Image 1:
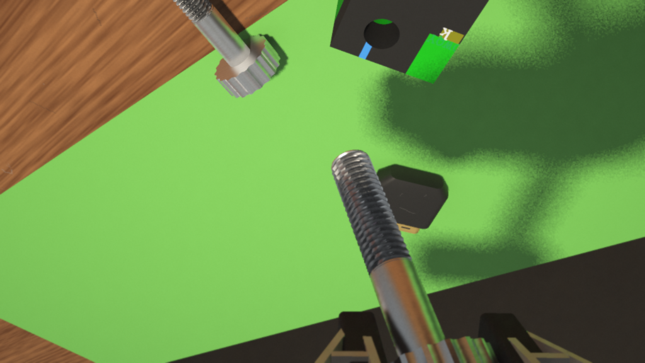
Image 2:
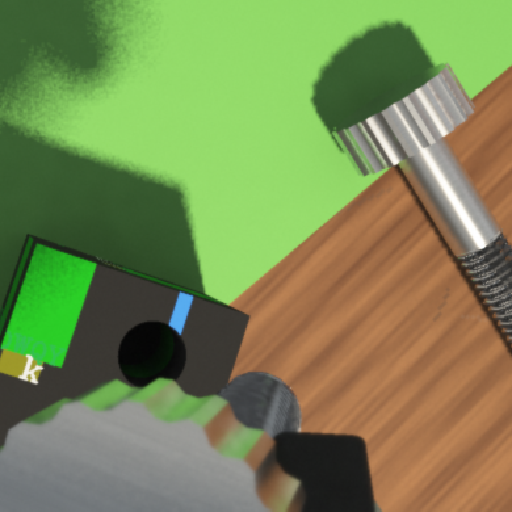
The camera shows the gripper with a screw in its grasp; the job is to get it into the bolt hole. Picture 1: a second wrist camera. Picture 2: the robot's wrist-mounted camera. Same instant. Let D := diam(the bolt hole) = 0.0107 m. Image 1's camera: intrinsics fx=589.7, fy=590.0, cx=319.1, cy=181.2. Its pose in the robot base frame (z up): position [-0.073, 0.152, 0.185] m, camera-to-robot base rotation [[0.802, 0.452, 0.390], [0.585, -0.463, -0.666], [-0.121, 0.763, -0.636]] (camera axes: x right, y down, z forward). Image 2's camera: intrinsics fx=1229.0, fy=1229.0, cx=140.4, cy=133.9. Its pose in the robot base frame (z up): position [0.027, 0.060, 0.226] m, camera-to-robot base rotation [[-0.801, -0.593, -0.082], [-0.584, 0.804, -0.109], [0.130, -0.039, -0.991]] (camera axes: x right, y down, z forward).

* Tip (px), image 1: [349, 162]
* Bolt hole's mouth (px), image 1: [381, 34]
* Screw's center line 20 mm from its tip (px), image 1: [375, 228]
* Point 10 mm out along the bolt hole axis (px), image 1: [379, 55]
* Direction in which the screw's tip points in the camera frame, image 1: [-0.25, -0.75, 0.62]
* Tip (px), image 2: [259, 414]
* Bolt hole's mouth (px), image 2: [152, 355]
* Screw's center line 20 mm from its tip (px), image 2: [228, 452]
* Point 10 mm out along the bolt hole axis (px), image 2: [161, 365]
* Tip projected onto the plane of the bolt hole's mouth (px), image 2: [183, 352]
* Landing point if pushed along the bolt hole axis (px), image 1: [365, 34]
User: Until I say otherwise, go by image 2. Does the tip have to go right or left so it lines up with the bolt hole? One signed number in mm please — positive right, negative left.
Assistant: -5
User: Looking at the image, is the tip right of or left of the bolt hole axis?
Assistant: Right
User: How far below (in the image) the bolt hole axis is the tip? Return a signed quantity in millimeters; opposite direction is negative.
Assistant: 0
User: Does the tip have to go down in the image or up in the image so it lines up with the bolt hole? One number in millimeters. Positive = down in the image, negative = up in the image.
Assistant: 0
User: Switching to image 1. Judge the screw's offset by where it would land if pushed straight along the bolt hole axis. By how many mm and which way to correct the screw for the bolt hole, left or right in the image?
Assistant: 5 mm right
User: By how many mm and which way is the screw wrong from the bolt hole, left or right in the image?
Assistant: 5 mm left
